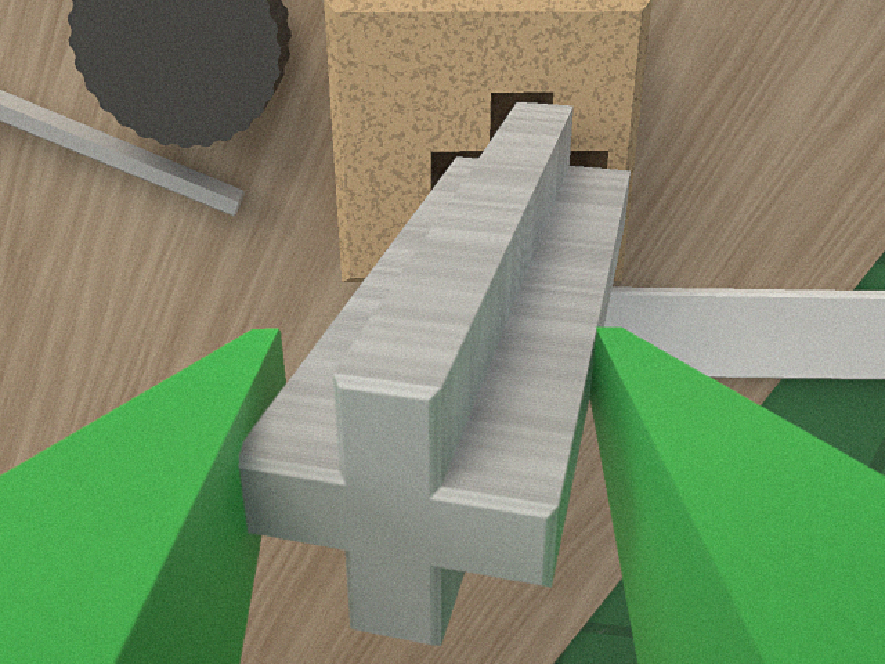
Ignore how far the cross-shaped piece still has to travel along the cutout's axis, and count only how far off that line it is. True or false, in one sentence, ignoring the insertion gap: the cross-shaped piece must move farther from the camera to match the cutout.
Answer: False, it must not move farther from the camera.

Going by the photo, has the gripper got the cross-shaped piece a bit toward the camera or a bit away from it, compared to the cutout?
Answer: A bit away from the camera, 1.1 mm.

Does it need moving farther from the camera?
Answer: No.

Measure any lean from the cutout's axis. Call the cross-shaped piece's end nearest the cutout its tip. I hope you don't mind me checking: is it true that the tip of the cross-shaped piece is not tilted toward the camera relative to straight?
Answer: Yes

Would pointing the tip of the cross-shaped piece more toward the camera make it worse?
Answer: No

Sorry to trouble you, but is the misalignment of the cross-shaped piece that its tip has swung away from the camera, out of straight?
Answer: Yes

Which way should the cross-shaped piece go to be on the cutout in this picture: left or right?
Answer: left

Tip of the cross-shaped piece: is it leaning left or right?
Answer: Right.

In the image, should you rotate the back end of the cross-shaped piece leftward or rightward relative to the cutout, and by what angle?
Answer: Rightward, 13.7°

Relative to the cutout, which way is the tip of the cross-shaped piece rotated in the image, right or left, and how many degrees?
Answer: Right, 13.7 degrees
